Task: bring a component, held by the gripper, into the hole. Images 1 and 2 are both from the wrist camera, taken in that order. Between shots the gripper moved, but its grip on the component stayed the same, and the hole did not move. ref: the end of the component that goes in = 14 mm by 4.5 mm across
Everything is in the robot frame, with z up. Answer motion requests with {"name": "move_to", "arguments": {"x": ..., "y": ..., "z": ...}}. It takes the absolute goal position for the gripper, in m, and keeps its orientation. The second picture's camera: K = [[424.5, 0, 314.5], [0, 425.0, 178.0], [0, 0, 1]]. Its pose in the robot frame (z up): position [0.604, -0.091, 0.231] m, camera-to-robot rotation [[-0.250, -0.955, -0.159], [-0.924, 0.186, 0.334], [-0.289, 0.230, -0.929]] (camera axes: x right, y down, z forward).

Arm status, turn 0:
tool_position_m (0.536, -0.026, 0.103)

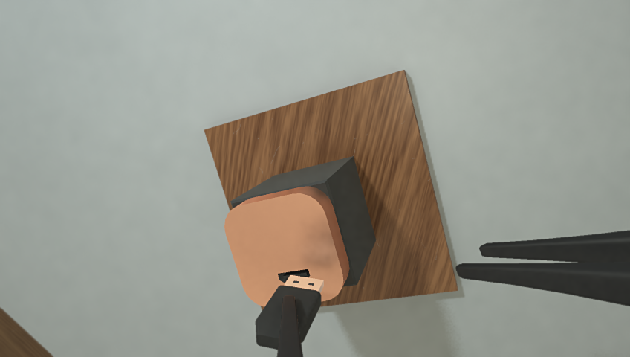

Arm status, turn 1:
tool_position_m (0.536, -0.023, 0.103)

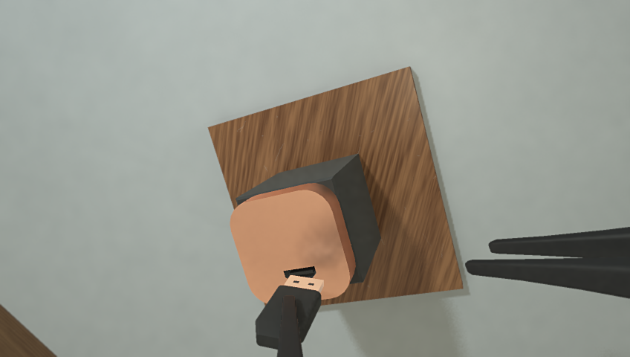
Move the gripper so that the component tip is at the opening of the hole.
{"name": "move_to", "arguments": {"x": 0.536, "y": -0.017, "z": 0.094}}
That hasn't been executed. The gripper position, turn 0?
(0.536, -0.026, 0.103)
